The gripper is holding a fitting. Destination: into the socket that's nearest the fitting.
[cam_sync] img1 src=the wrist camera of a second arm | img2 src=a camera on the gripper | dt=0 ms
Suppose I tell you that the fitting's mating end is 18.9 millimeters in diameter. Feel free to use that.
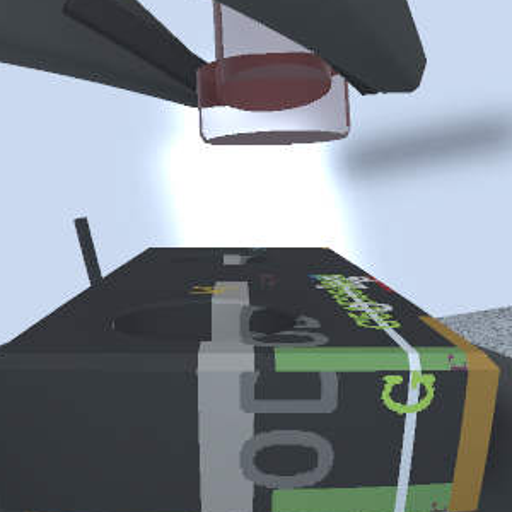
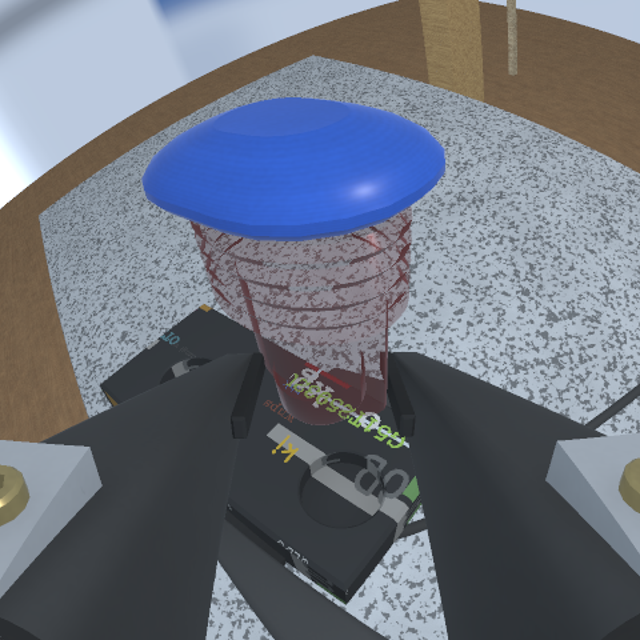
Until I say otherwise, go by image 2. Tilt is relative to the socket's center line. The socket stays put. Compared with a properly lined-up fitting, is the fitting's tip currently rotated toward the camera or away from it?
The tip is rotated 2° away from the camera.

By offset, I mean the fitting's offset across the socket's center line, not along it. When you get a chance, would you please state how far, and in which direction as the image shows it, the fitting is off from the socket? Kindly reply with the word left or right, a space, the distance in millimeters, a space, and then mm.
left 2.7 mm

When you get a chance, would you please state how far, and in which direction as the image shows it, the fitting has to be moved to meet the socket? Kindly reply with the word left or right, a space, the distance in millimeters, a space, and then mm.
right 2.7 mm

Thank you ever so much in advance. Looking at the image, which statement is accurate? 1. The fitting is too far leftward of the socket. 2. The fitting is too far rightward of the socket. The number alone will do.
1

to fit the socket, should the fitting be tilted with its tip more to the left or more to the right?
left

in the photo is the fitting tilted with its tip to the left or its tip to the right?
right

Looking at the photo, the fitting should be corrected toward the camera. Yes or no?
Yes

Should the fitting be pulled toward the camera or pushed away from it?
pulled

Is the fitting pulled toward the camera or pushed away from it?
pushed
